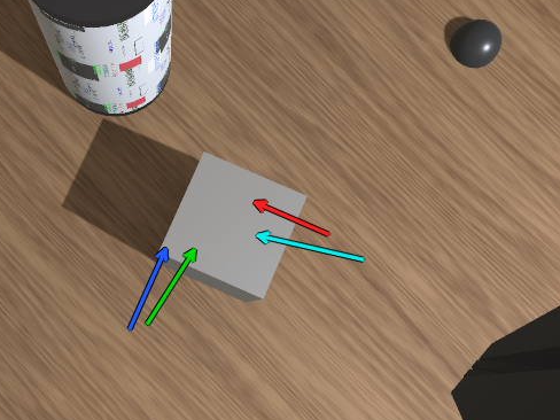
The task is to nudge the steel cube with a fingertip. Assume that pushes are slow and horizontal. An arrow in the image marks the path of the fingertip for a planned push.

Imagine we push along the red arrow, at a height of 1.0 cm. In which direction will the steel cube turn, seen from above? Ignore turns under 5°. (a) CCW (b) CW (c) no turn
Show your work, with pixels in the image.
The push goes from (327, 234) to (255, 202).
In the image, it goes mostly left.
The center of mass is at (226, 233). Projected to the push's height, it's at (222, 238).
The push's line passes above the center of mass.
Pushing left, above the center of mass, turns it counterclockwise.
Answer: a
